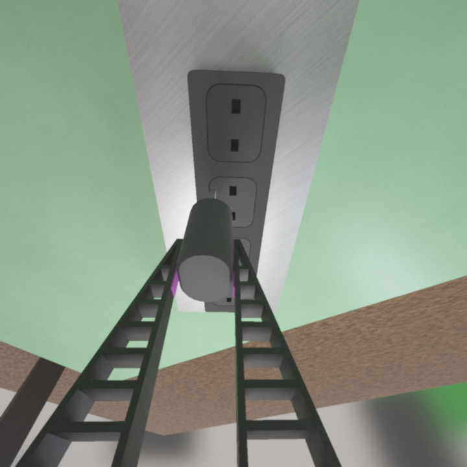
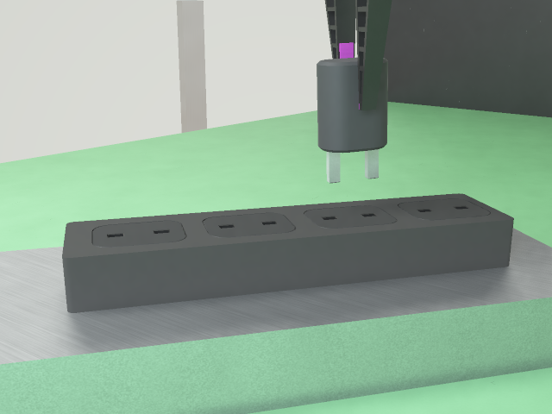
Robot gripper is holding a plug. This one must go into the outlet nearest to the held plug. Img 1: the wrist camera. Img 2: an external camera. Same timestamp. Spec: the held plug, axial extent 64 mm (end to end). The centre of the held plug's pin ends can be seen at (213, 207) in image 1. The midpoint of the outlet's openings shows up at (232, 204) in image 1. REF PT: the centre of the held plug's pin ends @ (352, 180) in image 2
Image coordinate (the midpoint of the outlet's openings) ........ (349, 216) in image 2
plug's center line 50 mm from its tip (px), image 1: (207, 259)
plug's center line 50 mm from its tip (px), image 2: (352, 86)
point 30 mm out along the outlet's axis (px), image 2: (351, 160)
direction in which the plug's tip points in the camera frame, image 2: [0.04, 0.96, 0.29]
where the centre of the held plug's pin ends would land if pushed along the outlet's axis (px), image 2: (351, 208)
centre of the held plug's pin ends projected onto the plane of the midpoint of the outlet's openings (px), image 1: (214, 196)
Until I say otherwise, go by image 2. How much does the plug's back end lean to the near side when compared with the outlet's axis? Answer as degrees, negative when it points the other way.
1
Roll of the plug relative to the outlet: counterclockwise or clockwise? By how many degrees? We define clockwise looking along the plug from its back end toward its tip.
counterclockwise, 1°
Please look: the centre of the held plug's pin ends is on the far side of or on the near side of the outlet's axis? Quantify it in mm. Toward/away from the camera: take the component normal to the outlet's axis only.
far side, 14.8 mm
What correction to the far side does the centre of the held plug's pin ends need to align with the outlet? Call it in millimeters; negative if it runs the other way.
-14.8
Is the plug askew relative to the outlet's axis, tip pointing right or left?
right
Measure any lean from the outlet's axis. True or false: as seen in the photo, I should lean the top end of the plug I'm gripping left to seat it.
False
